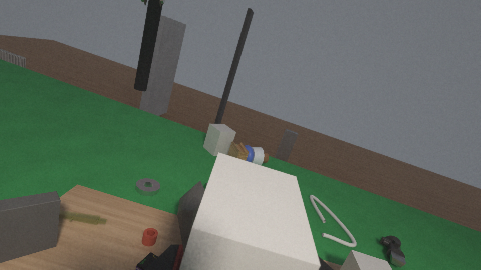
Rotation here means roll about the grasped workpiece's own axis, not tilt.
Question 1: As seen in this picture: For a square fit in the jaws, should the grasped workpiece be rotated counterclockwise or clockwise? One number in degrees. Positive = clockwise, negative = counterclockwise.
-17
